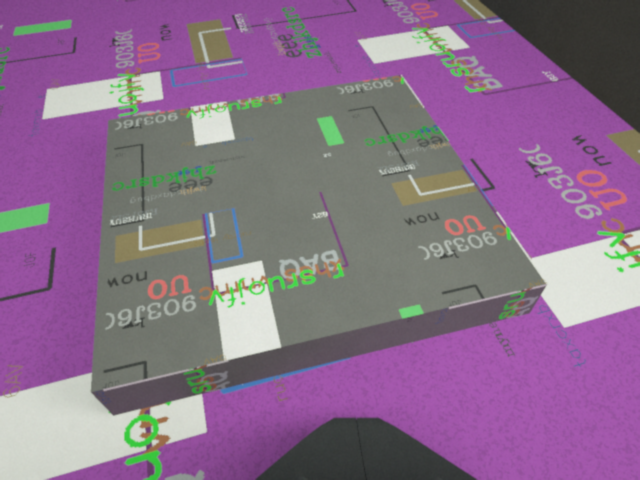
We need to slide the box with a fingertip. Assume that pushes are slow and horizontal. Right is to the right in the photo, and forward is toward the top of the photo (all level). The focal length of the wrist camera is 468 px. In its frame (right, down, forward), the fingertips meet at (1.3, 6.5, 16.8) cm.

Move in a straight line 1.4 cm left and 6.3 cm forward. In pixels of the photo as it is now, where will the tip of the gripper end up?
(317, 279)

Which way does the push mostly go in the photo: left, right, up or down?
up

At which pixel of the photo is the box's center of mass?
(292, 204)

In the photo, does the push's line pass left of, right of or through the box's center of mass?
Through it

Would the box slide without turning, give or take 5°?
Yes.
